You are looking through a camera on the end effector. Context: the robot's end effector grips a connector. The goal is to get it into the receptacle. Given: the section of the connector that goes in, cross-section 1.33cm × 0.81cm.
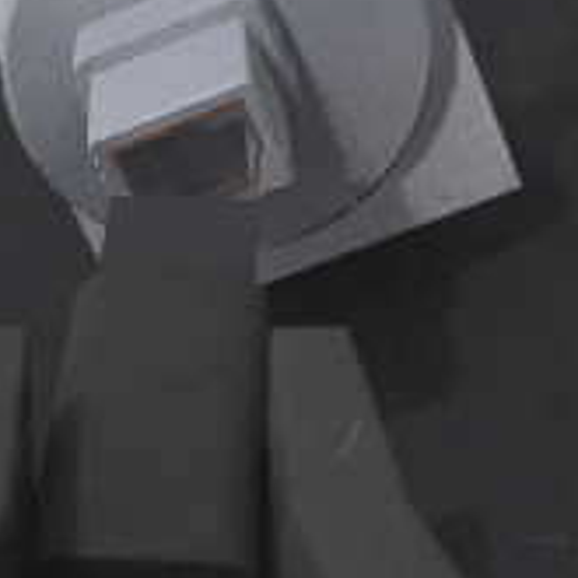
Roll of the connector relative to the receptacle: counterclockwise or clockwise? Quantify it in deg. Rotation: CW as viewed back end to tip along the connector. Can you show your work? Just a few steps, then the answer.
Across its tip, its midline runs from [112, 232] to [256, 237]
Matched to the receptacle, that would run from [118, 258] to [251, 211]
So it's rolled about 23° clockwise
=> 23° clockwise
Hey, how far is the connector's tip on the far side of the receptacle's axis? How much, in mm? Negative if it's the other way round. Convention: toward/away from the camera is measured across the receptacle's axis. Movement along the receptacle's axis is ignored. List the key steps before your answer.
Tip at [184, 235], receptacle at [191, 164]
Gap along the axis ≈ 22.1 mm
Pushed straight in, it lands at [179, 137]
Its miss has a component of 26.8 px closer to the camera
Scale that way ≈ 8.98 px/mm
Offset = 26.8 / 8.98 = 3.0 mm
=> -3.0
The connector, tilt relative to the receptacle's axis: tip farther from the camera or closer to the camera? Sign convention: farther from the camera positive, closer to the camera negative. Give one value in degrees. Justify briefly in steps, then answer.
If it were straight, the connector would be seen about 26° from end-on
It's seen about 28° from end-on
Its back end leans 28 - 26 = 2° farther from the camera, so its tip points closer to the camera
=> -2
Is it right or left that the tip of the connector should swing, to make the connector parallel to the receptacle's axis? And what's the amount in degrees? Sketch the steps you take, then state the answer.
Tip at [184, 235]
30 mm back along its center line: [164, 416]
If it were straight, that would be at [192, 405]
The difference has a component of 28.7 px left
At about 12.76 px/mm, that's 28.7 / 12.76 = 2.2 mm
Its back end leans asin(2.2 / 30) = 4° that way, so its tip points right
=> 4° left
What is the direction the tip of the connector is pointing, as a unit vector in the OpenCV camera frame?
[0.07, -0.48, 0.87]
